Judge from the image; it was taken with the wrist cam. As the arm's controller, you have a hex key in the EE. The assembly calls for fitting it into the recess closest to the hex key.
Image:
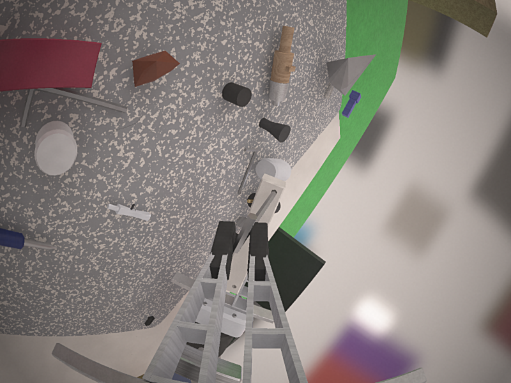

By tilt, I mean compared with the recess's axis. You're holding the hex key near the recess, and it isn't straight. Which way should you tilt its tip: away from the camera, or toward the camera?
away

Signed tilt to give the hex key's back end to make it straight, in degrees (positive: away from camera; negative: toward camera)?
-10°

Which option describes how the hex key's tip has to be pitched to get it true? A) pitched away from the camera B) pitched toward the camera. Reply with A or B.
A

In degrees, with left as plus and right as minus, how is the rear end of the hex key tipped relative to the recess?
+10°
